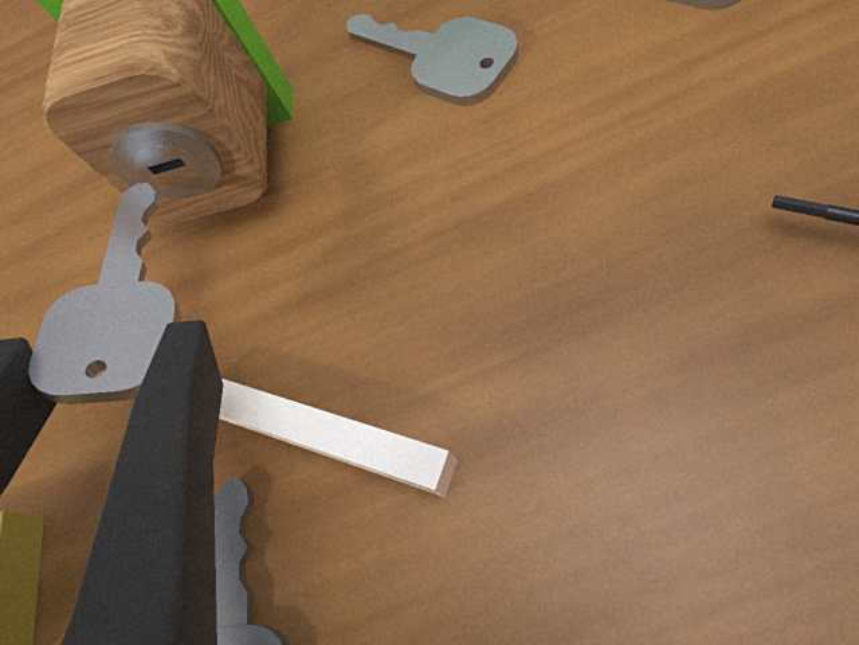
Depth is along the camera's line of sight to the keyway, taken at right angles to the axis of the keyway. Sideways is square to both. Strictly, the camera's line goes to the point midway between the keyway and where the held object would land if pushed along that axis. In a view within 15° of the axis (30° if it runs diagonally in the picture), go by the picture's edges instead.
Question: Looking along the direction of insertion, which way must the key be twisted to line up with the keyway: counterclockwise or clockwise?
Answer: counterclockwise
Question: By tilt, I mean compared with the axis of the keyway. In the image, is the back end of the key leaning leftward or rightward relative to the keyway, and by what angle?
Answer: Leftward, 5°
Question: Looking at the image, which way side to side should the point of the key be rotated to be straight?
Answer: Left
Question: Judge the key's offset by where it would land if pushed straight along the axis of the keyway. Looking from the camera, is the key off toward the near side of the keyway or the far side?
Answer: Far side
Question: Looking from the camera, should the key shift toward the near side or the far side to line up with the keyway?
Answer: Near side
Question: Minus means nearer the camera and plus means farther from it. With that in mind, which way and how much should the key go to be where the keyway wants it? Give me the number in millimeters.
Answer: -5.4 mm
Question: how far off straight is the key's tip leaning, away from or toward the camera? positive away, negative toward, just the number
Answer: +7°
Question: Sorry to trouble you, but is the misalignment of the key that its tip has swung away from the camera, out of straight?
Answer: Yes
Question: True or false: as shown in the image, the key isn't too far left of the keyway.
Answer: False
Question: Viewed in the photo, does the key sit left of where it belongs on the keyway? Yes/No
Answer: Yes
